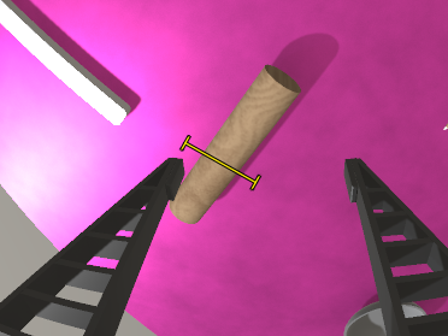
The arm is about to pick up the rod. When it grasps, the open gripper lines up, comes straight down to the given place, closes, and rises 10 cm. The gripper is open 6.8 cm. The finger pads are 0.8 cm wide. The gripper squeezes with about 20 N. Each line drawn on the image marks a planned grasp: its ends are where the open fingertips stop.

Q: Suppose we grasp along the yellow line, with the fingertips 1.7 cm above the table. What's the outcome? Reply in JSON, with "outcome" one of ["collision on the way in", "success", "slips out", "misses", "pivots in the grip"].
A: {"outcome": "success"}
